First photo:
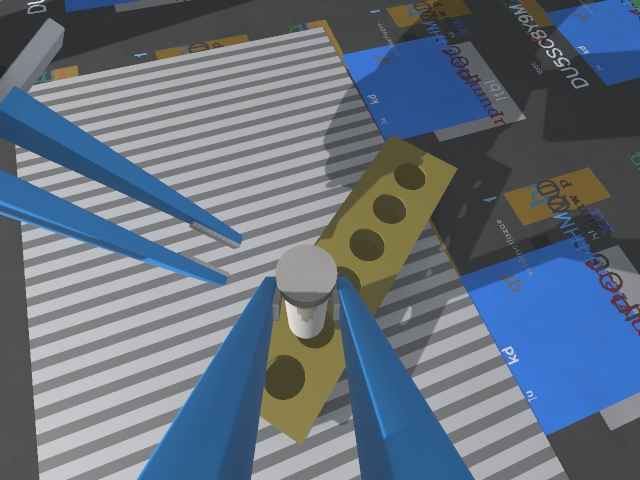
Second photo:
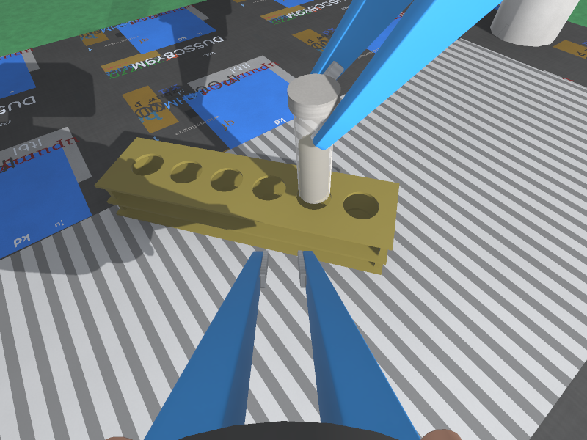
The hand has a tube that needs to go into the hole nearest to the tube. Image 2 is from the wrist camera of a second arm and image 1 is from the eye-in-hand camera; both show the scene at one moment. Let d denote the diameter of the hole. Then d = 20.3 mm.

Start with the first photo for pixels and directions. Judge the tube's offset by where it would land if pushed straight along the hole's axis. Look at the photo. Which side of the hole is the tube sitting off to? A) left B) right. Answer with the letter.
A
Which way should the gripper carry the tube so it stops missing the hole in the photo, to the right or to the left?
It should carry it to the right.
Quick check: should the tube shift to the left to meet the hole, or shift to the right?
It should shift to the right.
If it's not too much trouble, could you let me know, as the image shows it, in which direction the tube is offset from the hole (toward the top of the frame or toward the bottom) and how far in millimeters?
Toward the top of the frame, 1.5 mm
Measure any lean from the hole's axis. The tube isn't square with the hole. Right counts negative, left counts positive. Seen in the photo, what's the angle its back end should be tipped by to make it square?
-2°
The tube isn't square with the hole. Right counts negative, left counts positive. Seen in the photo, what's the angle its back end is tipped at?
2°
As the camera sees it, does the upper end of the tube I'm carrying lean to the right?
No
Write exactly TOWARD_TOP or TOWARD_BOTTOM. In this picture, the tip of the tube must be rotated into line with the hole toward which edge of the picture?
TOWARD_TOP
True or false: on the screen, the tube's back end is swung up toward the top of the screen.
True
